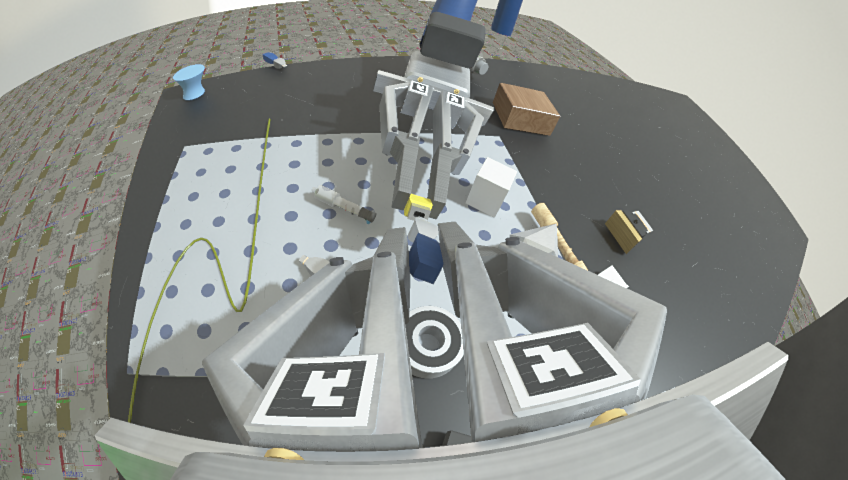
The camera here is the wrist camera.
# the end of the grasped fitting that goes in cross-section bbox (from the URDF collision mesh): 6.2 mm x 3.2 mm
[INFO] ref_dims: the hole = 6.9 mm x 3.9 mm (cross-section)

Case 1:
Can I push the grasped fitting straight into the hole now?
Not yet. Swing the grasped fitting's rear end 2.7° right, pivoting on its leading end. Roll it 6.6° counterclockwise, as seen from its rear end. Shift the grasped fitting 1.0 mm left and 1.9 mm farther from the camera. Then guide it straight in.
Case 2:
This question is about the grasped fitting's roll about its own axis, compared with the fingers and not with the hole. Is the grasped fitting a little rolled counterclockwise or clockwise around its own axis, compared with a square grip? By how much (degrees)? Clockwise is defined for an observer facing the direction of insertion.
Clockwise, 30.7°
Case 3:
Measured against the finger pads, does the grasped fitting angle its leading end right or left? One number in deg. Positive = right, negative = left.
0.7
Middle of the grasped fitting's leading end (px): (422, 220)
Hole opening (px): (419, 215)
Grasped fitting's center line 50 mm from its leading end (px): (425, 261)
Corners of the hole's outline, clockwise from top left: (414, 210), (425, 213), (423, 219), (412, 216)
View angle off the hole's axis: 19.0°
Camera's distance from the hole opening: 20.6 cm
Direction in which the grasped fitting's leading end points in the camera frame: [-0.04, -0.41, 0.91]
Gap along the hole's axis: 15.3 mm
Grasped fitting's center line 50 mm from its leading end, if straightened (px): (430, 258)
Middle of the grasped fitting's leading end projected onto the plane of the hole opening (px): (420, 211)
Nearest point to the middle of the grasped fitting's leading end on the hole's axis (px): (421, 223)
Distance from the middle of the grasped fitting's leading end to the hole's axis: 2.1 mm
